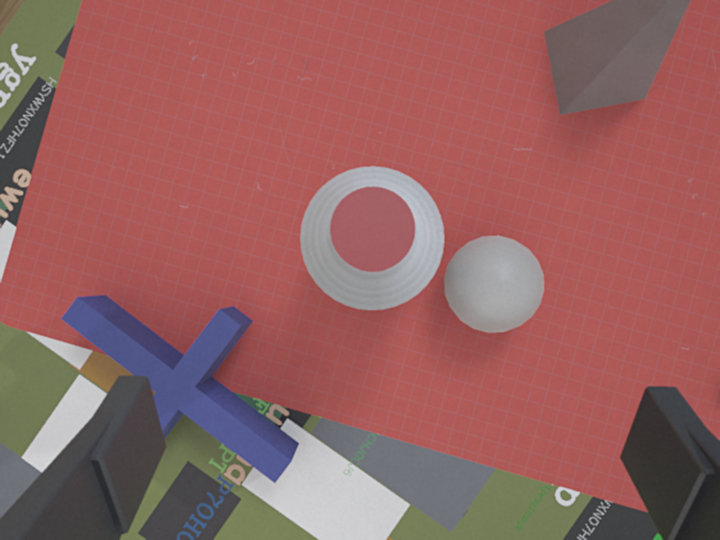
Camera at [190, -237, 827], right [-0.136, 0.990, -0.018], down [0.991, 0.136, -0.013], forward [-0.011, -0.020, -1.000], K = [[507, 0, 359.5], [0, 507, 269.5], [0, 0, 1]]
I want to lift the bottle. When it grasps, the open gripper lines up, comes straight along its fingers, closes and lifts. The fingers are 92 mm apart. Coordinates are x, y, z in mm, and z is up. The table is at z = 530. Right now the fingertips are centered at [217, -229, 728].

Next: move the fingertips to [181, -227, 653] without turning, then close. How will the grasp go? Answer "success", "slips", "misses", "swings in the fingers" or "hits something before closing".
success
